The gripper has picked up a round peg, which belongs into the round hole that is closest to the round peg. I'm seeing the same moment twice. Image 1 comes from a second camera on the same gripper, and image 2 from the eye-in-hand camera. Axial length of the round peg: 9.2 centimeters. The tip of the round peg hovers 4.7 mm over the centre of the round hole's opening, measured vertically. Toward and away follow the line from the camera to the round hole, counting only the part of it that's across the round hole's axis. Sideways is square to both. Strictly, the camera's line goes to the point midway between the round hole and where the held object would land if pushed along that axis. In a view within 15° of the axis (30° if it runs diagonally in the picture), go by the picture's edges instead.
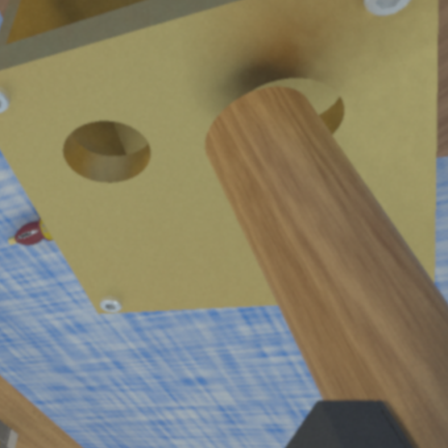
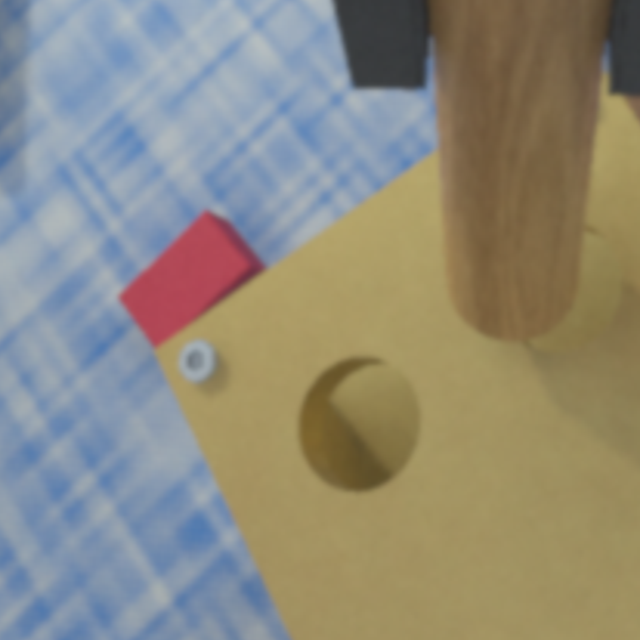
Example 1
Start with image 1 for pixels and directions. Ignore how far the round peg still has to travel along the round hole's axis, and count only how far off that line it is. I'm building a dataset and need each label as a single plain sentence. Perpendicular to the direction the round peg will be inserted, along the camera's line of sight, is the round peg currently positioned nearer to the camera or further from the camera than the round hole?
It is positioned nearer to the camera.

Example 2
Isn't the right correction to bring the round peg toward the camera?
No

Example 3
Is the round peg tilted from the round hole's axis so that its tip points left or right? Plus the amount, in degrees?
Left, 21 degrees

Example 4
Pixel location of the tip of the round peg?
[257, 131]

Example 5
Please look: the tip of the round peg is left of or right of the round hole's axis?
Left

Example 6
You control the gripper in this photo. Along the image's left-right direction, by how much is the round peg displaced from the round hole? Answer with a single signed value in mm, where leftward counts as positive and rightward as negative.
+4 mm

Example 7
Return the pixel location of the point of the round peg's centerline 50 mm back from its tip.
[390, 363]

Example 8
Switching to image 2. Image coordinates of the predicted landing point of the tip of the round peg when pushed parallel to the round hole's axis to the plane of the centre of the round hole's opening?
[523, 284]

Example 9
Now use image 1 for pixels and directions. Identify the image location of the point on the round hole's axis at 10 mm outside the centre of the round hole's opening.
[282, 161]

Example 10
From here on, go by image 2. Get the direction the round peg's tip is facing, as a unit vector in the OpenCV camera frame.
[0.01, 0.55, 0.84]

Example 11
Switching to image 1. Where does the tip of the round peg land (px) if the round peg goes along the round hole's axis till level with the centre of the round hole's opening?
[259, 112]

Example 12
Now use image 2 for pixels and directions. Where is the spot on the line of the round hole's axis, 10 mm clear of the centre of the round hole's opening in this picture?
[535, 270]

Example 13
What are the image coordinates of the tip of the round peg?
[512, 277]

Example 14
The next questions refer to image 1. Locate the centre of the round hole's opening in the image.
[285, 118]

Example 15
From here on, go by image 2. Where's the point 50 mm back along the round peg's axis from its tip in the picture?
[517, 83]

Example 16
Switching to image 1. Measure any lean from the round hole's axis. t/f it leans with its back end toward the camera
true

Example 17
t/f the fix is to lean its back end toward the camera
false

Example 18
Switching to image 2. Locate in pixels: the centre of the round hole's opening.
[556, 284]
